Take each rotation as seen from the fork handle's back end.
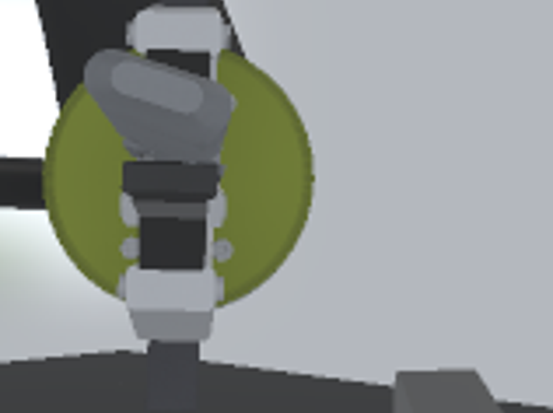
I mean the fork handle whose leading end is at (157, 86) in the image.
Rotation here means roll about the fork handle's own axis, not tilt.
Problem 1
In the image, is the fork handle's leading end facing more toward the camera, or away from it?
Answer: toward
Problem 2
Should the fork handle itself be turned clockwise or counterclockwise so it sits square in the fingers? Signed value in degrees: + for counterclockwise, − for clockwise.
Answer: -16
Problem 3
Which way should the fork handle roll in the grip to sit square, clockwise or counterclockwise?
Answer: clockwise
